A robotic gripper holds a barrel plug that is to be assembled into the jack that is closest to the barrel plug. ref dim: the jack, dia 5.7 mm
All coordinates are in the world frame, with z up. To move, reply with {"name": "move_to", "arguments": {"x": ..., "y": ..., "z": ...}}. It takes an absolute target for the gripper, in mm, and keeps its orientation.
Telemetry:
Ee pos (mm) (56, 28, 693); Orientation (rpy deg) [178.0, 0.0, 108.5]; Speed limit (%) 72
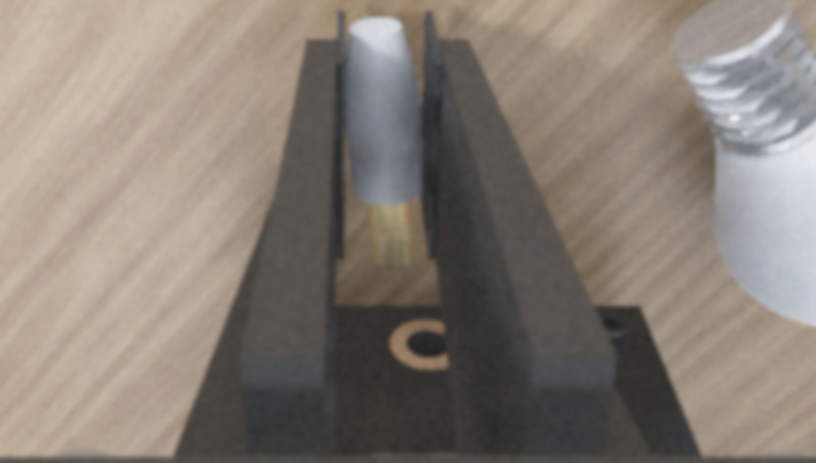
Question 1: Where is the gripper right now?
(56, 28, 693)
